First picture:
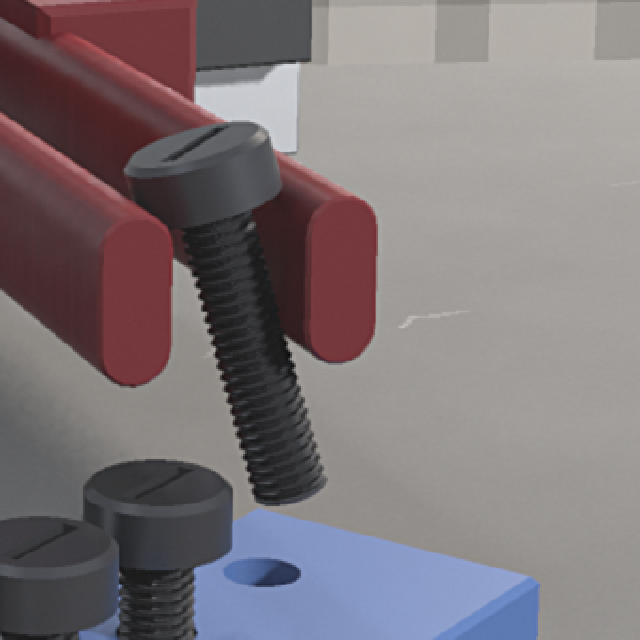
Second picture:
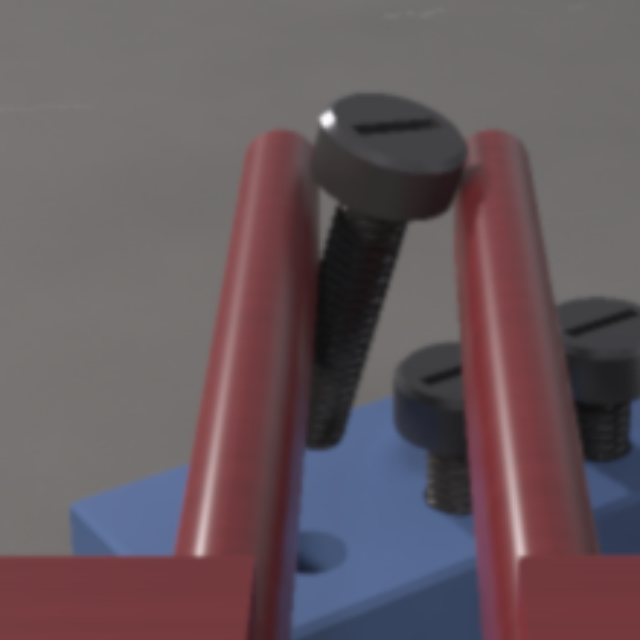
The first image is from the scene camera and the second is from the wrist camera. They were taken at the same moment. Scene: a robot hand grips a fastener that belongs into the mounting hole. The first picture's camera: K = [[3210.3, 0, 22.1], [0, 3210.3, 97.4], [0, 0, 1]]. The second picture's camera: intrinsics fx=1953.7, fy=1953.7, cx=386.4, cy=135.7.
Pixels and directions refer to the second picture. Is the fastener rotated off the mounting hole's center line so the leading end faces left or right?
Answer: left

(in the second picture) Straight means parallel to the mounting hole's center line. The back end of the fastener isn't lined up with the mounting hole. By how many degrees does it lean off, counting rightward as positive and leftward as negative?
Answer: +14°

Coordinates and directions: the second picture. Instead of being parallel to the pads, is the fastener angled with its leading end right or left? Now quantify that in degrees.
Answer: 14 deg left

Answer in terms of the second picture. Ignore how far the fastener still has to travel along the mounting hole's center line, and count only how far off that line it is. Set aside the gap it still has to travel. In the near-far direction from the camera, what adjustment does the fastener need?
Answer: Move it nearer the camera.

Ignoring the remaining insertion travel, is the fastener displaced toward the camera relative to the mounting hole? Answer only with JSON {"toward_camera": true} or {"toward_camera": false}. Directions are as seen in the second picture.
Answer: {"toward_camera": false}

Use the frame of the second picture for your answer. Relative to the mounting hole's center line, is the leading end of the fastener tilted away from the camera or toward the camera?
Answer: away
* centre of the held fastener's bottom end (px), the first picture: [290, 491]
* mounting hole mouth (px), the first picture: [262, 572]
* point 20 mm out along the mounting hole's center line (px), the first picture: [266, 333]
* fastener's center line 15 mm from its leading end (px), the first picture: [241, 313]
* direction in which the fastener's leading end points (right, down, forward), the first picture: [0.27, 0.94, 0.20]
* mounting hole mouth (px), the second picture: [309, 552]
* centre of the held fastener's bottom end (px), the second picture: [308, 429]
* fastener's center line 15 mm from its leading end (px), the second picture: [352, 278]
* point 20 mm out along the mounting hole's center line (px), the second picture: [305, 331]
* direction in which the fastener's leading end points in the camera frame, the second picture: [-0.25, 0.86, 0.45]
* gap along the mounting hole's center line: 9 mm
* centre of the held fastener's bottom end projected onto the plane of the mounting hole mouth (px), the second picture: [310, 519]
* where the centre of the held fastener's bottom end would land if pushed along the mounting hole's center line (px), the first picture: [288, 594]
